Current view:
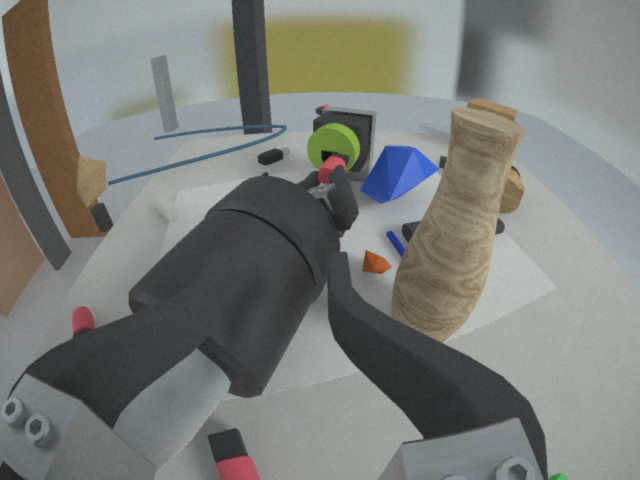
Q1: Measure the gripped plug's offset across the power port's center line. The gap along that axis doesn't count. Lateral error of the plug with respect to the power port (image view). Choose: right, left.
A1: Right

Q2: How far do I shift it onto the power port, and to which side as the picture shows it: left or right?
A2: 11.4 mm to the left
